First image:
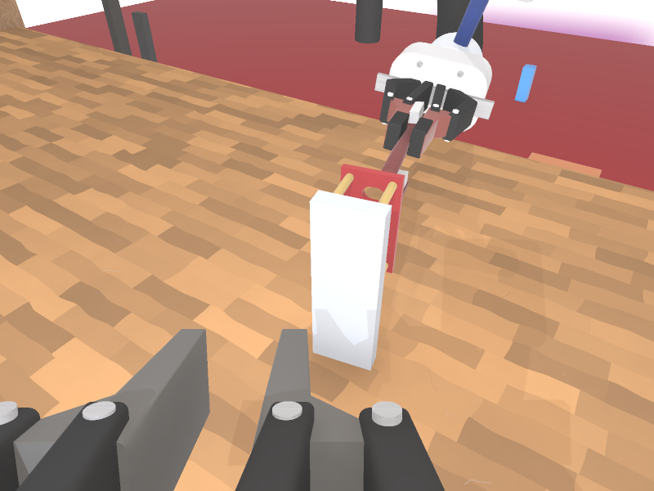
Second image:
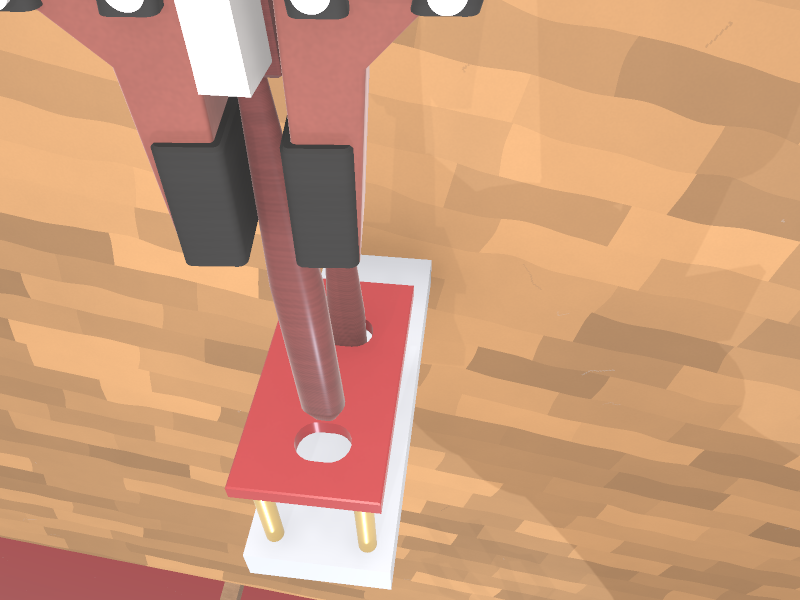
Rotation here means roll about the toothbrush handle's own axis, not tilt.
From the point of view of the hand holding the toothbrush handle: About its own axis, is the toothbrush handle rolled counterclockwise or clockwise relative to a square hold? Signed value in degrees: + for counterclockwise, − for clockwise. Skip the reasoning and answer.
-9
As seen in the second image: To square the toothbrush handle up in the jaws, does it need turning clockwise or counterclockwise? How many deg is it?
9° counterclockwise
